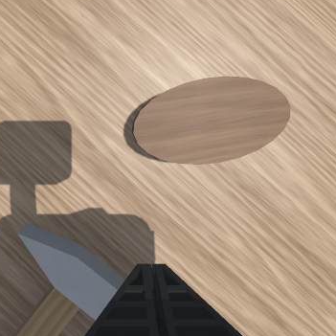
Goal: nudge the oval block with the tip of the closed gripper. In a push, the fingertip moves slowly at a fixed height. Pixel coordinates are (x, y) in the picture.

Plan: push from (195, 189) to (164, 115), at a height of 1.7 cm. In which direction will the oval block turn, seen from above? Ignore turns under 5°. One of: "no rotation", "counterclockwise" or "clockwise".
clockwise
